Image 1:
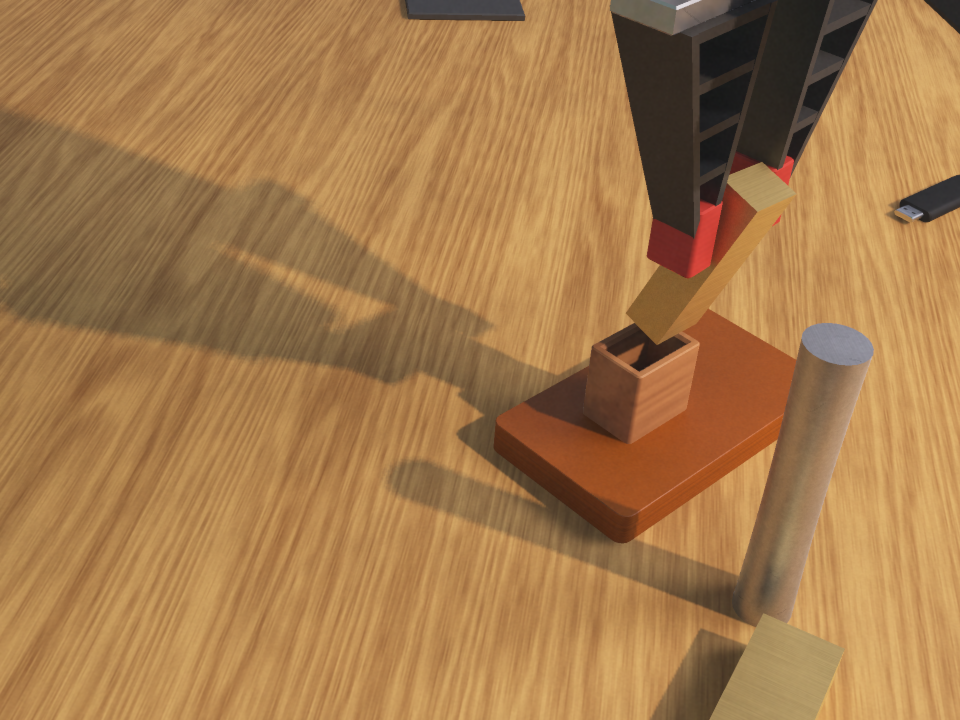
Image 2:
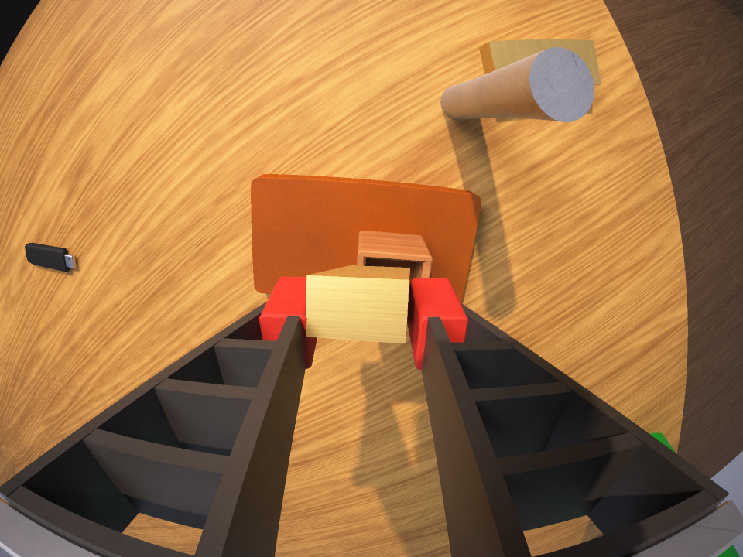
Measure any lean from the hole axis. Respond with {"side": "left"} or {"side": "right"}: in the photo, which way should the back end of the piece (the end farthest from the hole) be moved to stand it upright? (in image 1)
{"side": "left"}

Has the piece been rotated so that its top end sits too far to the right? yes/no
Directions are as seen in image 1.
yes

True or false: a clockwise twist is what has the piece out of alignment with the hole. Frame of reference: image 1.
False

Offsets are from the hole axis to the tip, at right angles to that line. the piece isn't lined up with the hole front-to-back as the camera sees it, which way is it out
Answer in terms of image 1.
back, away from the camera

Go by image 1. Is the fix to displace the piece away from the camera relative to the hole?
No

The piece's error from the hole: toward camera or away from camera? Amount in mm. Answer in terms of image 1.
Away from camera, 4.1 mm.

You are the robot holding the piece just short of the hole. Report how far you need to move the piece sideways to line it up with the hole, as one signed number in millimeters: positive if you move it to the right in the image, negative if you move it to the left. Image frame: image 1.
-2.8 mm

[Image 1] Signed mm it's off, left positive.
-2.8 mm

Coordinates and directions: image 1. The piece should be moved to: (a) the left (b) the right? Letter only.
a

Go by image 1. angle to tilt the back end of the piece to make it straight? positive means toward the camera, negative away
-3.9°
